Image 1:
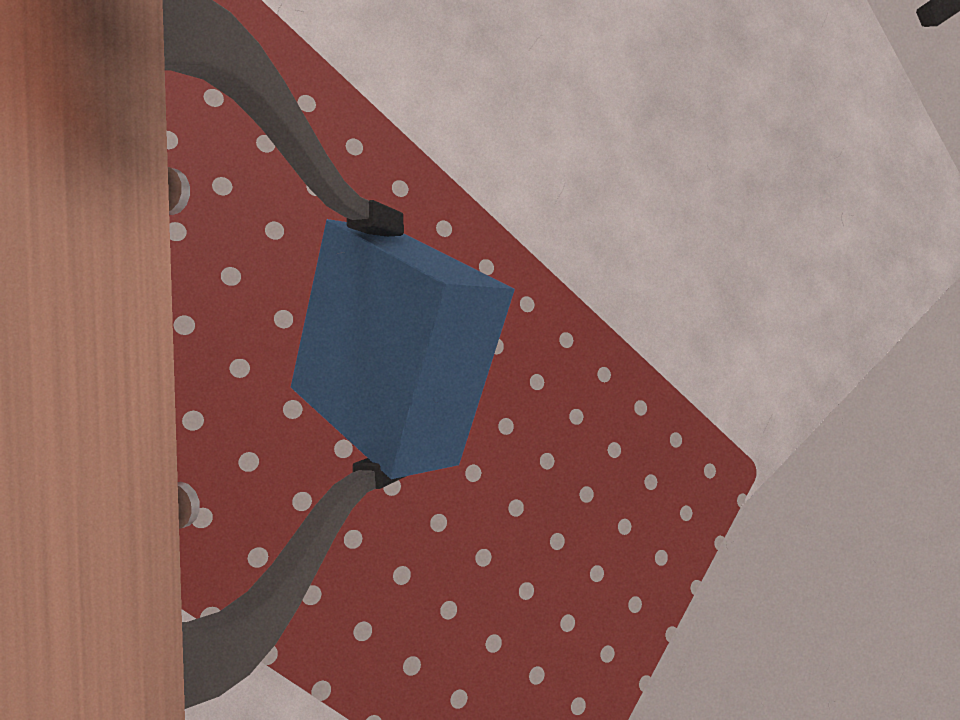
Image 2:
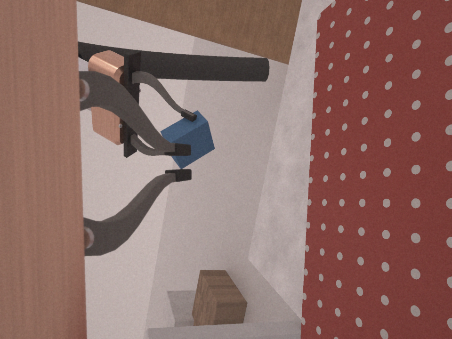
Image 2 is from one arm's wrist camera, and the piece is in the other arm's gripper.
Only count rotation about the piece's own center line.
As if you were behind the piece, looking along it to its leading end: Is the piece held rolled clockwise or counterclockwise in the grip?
Clockwise
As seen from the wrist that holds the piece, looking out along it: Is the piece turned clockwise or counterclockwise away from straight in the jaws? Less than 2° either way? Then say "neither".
Clockwise
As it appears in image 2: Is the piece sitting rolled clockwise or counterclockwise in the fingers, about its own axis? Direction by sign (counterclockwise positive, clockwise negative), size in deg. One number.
+24
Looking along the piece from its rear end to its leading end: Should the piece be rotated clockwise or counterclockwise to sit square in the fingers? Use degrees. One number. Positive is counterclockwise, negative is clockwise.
+24
